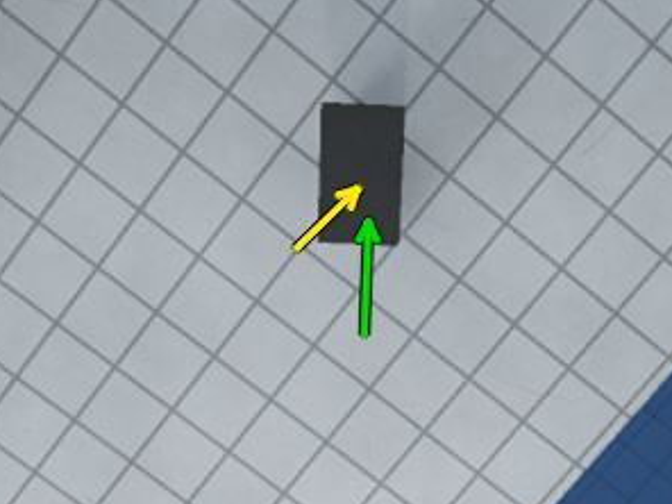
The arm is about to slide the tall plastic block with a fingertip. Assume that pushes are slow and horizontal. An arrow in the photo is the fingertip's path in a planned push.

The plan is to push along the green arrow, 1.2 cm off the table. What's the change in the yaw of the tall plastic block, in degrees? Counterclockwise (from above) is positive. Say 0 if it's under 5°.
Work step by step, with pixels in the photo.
The push goes from [364, 334] to [368, 221].
In the photo, it goes mostly up.
The center of mass is at [366, 174].
The push's line passes through the center of mass.
Pushing up, through the center of mass, slides it with almost no turn.
Answer: 0
